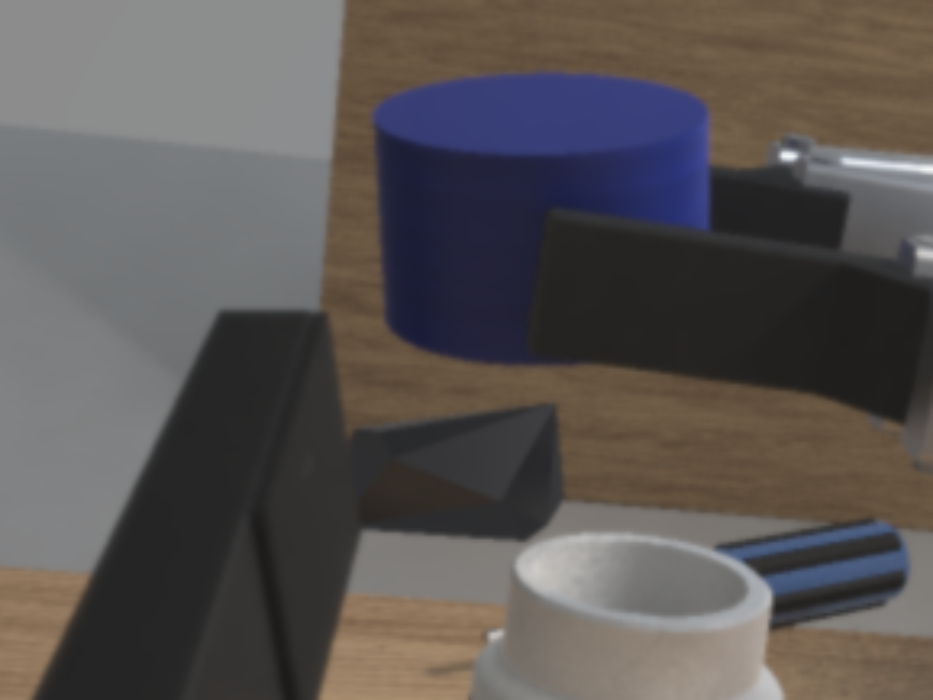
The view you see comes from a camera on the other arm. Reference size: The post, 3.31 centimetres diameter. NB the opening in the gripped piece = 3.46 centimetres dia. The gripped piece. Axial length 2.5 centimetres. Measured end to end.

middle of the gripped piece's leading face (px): [547, 313]
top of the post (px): [642, 577]
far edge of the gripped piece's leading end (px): [555, 264]
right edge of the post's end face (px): [766, 591]
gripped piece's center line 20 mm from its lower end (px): [542, 151]
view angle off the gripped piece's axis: 71°
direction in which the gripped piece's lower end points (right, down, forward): [-0.02, 0.93, 0.38]
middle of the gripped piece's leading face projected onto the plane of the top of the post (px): [519, 572]
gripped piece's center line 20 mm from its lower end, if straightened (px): [565, 149]
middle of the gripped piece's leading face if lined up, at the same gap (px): [673, 321]

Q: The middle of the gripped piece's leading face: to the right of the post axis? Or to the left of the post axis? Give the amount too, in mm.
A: left, 15 mm

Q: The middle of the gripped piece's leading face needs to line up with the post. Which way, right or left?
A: right

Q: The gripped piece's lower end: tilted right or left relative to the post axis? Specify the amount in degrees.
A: right, 7°

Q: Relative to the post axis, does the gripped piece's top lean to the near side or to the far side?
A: near side

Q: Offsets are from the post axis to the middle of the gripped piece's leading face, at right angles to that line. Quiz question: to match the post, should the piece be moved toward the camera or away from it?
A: Away from it

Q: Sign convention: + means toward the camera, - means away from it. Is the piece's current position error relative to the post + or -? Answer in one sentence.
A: The error is +.
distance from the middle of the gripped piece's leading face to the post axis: 16 mm
